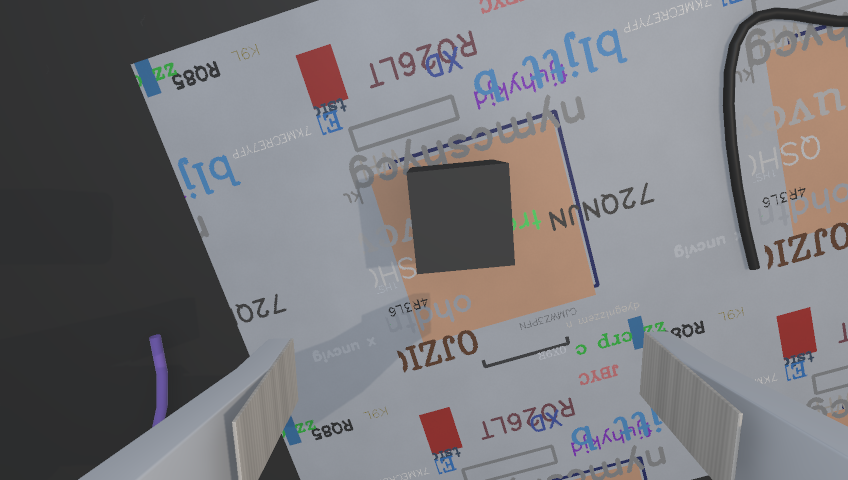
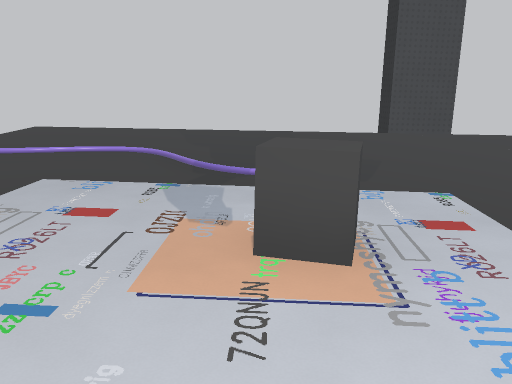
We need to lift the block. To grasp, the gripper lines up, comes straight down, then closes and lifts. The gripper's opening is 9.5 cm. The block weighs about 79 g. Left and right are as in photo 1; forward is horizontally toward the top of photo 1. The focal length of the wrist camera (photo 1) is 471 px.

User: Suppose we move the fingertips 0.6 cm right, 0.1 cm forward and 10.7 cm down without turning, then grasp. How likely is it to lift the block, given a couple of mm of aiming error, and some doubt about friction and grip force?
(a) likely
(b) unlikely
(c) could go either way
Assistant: c

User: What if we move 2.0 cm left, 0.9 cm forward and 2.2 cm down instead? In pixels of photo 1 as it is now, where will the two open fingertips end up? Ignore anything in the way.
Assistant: [251, 312] and [551, 306]

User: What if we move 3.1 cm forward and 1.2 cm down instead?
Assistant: [302, 249] and [633, 243]

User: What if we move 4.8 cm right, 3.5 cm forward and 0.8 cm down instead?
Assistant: [469, 238] and [815, 231]

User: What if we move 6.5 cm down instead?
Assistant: [338, 295] and [571, 290]

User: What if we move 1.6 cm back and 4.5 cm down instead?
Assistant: [331, 354] and [583, 349]

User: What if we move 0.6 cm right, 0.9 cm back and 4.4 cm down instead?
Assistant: [345, 337] and [601, 332]

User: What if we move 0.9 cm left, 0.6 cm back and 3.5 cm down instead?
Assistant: [297, 337] and [568, 332]
